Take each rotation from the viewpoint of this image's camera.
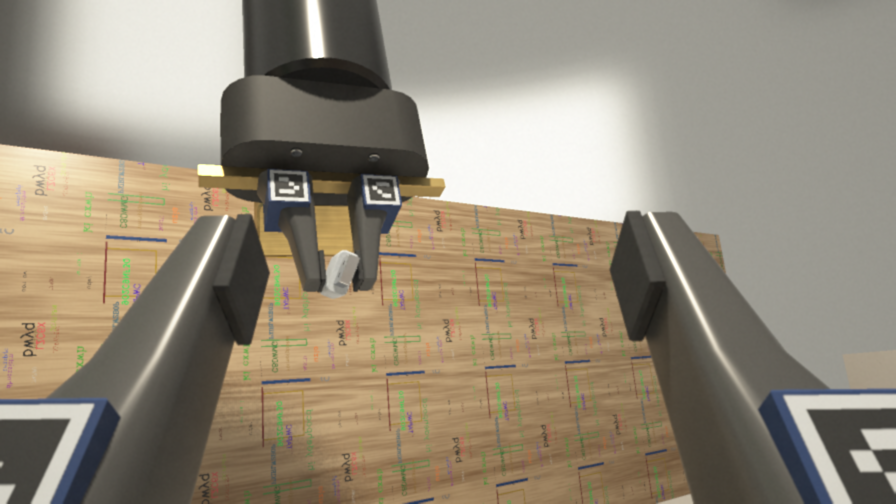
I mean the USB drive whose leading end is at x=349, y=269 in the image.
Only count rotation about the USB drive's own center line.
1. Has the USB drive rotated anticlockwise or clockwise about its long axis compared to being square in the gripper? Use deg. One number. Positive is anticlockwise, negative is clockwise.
-22
